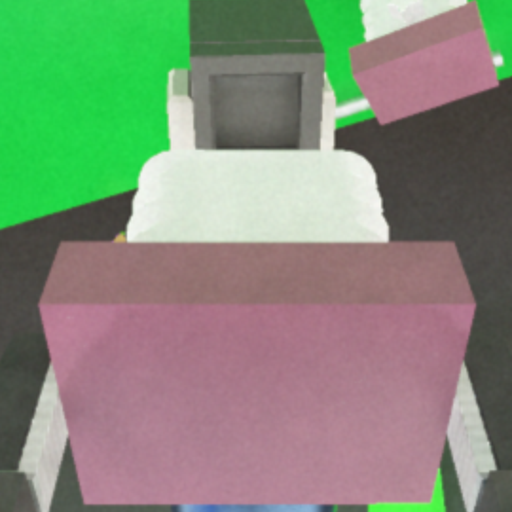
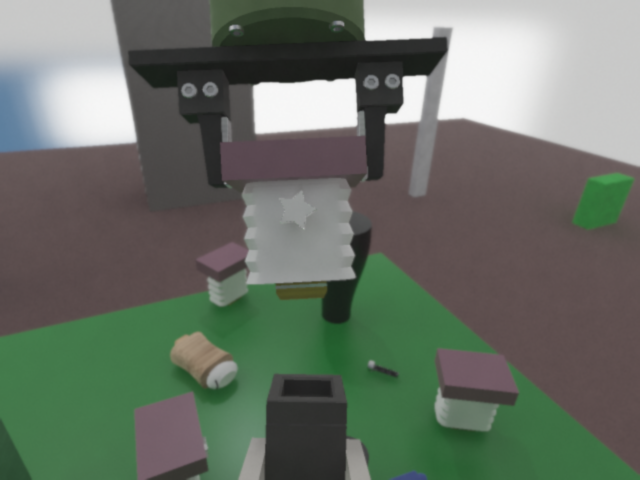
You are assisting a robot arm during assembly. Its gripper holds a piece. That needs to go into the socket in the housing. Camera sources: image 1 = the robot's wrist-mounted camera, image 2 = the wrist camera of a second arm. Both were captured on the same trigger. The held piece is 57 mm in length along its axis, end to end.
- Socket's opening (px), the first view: (258, 120)
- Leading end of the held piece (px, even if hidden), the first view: (257, 195)
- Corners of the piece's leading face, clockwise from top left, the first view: (213, 156), (302, 156), (299, 232), (216, 232)
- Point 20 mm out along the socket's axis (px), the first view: (265, 162)
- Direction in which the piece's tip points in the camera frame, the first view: [-0.01, -0.64, 0.76]
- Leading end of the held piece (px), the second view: (302, 296)
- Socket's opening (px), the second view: (307, 386)
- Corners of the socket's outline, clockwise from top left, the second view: (284, 377), (330, 378), (333, 396), (280, 395)
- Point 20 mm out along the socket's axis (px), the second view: (308, 334)
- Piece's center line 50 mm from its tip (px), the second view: (295, 168)
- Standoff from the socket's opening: 34.9 mm
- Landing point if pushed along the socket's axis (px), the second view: (300, 385)
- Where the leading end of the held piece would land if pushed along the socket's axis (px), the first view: (245, 116)
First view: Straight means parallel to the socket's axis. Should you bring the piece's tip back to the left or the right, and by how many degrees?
The left, 4°
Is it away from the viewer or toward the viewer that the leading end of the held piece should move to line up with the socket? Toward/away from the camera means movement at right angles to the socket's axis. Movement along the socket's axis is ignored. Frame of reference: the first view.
Away
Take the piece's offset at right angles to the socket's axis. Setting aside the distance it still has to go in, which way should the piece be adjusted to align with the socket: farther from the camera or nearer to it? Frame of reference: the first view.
Farther
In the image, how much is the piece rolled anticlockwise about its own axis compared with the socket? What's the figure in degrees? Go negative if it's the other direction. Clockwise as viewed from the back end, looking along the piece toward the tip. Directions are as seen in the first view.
0
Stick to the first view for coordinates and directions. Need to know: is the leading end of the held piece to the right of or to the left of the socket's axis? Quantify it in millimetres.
Left, 2.6 mm
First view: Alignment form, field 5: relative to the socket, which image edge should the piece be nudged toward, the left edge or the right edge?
Right edge
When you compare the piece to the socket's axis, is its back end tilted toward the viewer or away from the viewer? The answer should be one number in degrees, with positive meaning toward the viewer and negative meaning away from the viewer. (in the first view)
1
